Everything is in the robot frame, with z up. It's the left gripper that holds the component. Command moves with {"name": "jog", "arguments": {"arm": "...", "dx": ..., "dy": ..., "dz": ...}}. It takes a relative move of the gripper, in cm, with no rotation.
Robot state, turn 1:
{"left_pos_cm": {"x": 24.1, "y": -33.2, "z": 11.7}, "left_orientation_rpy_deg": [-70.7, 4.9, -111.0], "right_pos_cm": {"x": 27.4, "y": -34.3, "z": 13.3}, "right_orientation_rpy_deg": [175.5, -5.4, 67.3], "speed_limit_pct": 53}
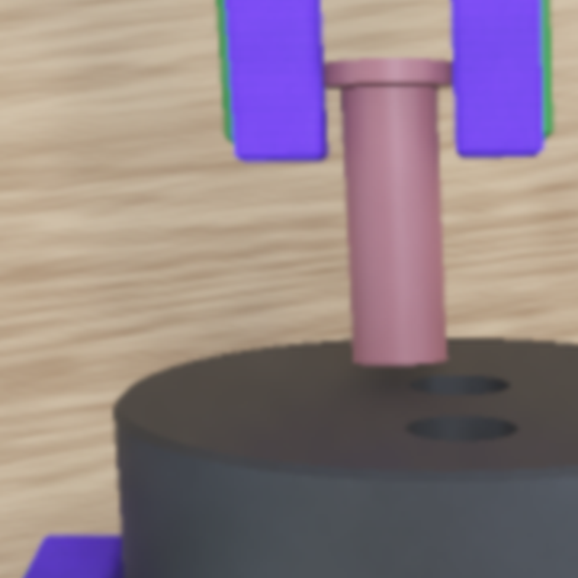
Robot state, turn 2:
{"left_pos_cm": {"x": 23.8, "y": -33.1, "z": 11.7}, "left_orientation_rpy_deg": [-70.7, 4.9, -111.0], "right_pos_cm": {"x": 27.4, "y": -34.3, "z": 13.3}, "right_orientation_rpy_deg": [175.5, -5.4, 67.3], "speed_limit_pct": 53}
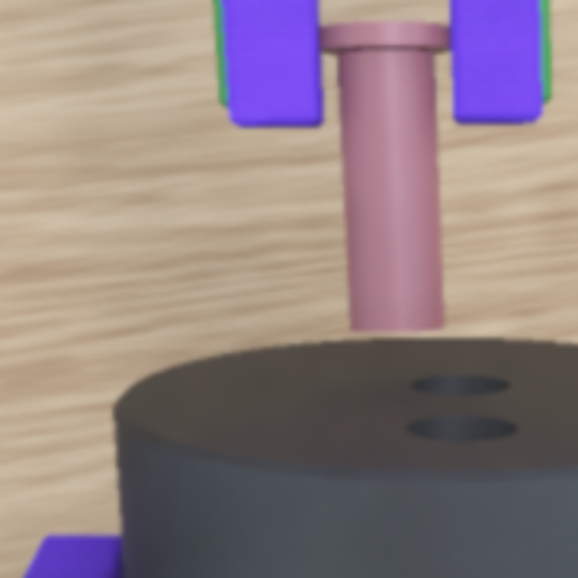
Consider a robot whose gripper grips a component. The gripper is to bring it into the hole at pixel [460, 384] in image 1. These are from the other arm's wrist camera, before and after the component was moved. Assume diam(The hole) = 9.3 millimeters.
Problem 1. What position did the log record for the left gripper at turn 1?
{"x": 24.1, "y": -33.2, "z": 11.7}
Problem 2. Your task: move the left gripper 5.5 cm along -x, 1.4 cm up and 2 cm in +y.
{"name": "jog", "arguments": {"arm": "left", "dx": -5.5, "dy": 2.0, "dz": 1.4}}
